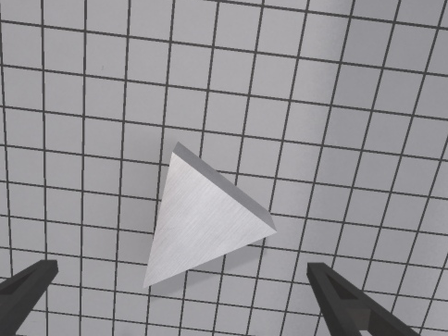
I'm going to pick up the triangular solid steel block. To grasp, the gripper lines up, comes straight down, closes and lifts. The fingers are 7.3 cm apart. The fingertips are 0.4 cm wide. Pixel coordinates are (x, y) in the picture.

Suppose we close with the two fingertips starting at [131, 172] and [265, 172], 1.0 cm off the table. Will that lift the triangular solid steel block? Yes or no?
No
